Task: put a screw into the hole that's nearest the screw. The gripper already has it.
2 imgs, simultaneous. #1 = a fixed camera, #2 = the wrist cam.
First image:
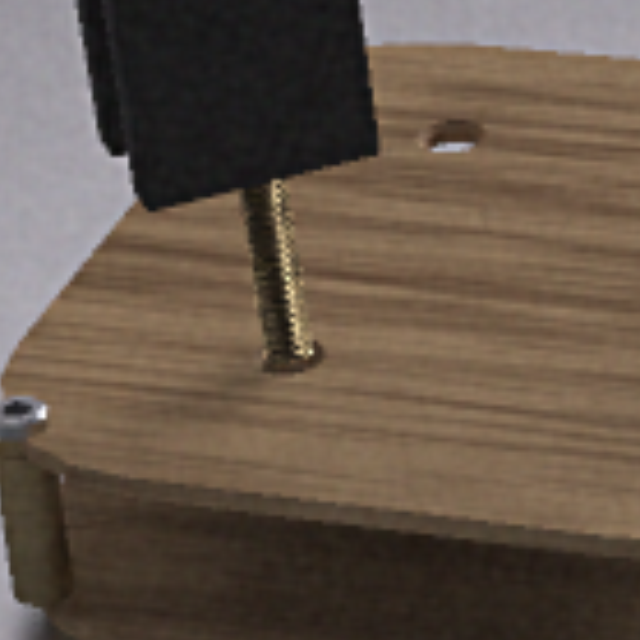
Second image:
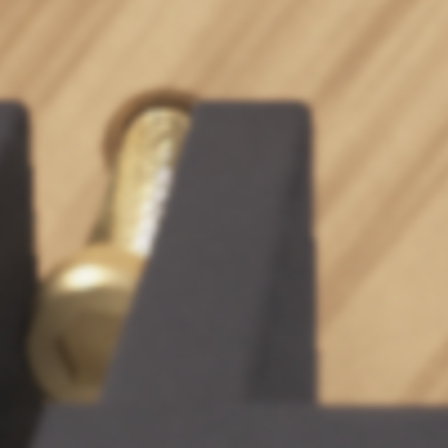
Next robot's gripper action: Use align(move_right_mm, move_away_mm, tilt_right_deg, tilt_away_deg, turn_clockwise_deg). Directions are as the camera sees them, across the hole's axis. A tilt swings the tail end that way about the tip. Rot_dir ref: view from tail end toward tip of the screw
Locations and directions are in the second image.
align(-0.1, 0.0, 2, -2, 0)
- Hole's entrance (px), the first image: [289, 356]
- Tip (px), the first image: [288, 354]
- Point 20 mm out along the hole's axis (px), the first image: [263, 136]
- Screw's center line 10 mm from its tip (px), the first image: [272, 243]
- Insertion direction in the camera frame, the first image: [0.10, 0.86, 0.50]
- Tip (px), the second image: [167, 151]
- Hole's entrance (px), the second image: [166, 150]
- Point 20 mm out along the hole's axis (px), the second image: [135, 289]
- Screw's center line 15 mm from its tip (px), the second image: [130, 260]
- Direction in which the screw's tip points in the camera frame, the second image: [0.00, -0.33, 0.94]
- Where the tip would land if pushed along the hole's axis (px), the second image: [167, 150]
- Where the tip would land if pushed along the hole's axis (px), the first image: [289, 356]
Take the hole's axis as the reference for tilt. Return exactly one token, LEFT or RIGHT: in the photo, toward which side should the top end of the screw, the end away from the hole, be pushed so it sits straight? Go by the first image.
RIGHT
